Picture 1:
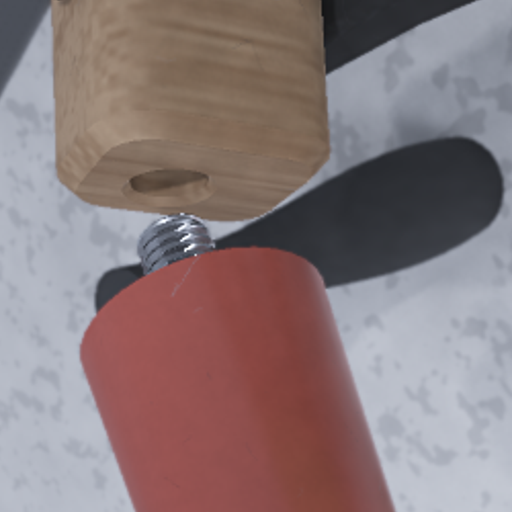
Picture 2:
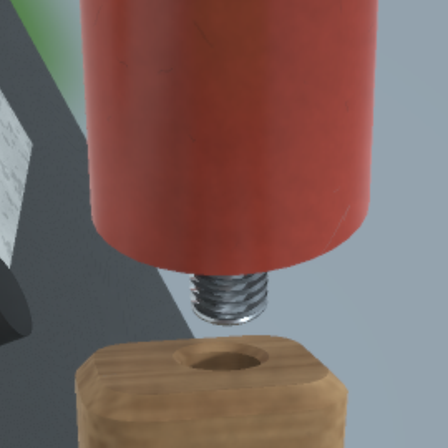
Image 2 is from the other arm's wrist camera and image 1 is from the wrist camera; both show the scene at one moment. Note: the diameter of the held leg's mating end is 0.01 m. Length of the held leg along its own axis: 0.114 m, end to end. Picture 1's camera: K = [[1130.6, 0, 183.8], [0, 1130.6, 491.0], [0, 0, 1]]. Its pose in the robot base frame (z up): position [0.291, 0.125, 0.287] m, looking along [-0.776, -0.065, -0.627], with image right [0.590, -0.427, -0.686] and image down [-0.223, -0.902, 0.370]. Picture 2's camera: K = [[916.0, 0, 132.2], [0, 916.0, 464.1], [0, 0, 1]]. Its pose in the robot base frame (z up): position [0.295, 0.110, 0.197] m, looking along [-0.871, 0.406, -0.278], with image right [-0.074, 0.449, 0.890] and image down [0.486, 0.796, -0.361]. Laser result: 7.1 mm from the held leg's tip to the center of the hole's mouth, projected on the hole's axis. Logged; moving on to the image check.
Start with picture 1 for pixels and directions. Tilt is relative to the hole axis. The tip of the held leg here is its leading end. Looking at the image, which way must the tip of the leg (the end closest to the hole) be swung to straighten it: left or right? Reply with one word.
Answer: right
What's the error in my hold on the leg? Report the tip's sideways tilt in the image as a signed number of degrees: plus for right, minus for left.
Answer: -14°
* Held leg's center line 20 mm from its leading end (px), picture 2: (227, 154)
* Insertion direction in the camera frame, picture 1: [-0.04, -0.99, 0.14]
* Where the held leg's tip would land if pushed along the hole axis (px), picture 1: (169, 184)
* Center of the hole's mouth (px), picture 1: (169, 188)
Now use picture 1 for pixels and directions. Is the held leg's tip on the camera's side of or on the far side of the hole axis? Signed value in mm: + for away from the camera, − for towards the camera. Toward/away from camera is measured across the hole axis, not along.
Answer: -2
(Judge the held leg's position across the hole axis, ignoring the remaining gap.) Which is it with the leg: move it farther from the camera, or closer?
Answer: Move it farther from the camera, 2 mm.
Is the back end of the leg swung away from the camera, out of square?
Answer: No
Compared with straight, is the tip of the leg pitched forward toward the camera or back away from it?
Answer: The tip is pitched back away from the camera.
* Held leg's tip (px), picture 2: (228, 304)
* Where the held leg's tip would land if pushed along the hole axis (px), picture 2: (227, 358)
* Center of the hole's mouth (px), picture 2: (220, 355)
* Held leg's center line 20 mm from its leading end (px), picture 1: (215, 364)
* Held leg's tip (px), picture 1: (171, 236)
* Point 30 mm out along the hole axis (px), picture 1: (179, 411)
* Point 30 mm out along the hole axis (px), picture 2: (224, 110)
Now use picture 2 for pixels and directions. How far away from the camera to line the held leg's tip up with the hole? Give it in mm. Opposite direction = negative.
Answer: 1
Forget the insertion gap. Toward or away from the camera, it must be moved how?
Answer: Away from the camera
